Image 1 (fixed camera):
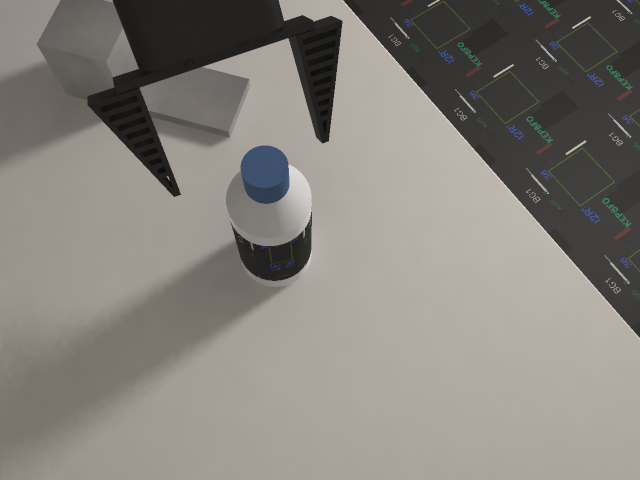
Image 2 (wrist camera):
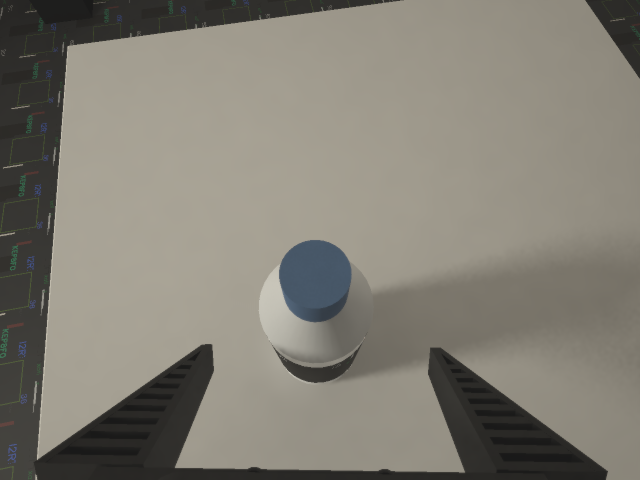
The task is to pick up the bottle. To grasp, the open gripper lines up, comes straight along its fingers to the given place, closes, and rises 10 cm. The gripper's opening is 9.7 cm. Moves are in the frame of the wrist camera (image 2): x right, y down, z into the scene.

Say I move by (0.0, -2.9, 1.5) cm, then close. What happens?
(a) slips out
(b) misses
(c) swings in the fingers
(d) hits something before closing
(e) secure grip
e

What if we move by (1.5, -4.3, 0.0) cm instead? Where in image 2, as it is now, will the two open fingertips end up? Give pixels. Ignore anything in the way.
(246, 262) and (462, 265)

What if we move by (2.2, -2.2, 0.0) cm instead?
(261, 309) and (477, 312)

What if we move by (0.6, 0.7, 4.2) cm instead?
(242, 348) and (419, 351)

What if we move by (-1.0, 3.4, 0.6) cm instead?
(195, 426) and (404, 429)

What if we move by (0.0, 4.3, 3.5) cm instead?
(229, 420) and (410, 422)

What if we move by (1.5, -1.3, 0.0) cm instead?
(246, 329) and (462, 332)

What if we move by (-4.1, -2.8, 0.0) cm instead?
(122, 294) and (337, 297)
